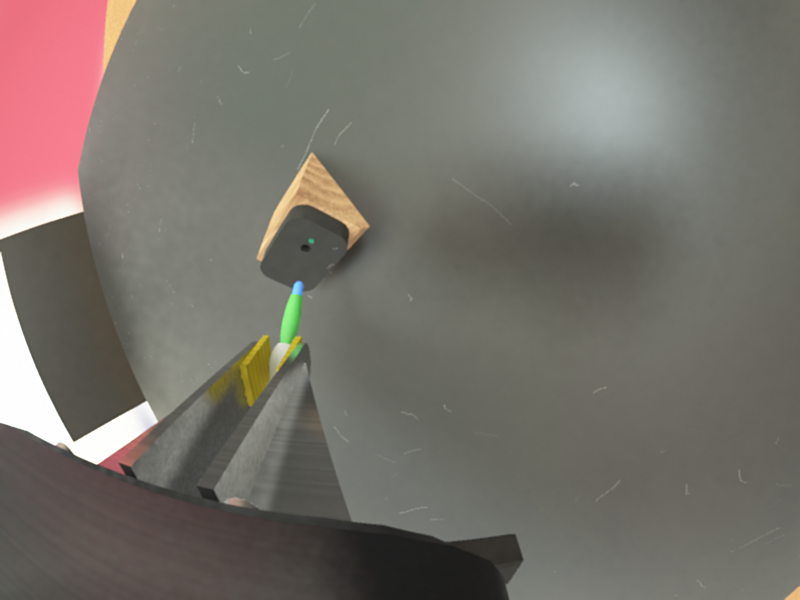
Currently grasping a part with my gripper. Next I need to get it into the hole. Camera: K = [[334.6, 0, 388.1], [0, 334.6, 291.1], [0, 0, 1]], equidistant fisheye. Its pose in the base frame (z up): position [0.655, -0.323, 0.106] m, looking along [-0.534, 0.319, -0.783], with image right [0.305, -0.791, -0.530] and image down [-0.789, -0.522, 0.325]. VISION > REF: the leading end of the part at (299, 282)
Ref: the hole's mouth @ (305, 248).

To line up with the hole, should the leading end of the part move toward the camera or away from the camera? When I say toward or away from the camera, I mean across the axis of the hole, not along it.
Toward

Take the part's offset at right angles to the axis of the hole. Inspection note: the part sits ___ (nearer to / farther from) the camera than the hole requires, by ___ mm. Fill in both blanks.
Farther from, 4.4 mm

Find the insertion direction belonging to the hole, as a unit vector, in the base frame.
[0.27, 0.61, -0.75]

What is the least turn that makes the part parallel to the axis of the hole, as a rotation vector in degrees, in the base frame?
[1, 10, 8]

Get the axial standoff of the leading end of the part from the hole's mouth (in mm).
13.3 mm

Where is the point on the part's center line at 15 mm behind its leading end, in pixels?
(291, 321)

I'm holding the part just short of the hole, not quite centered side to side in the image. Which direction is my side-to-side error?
Rightward.

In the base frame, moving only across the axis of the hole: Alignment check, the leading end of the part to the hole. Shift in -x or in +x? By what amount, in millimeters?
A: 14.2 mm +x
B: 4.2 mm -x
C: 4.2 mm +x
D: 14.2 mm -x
C

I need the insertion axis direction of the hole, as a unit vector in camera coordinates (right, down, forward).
[0.00, -0.78, 0.63]

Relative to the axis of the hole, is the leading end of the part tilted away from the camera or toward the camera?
Toward

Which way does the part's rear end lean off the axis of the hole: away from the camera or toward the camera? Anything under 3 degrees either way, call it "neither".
Away

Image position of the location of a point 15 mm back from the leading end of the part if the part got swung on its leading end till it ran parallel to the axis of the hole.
(292, 317)

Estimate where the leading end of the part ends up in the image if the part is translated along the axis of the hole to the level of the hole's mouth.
(305, 256)

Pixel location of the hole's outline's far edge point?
(304, 251)

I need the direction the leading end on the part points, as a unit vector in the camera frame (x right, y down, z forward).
[0.08, -0.88, 0.46]
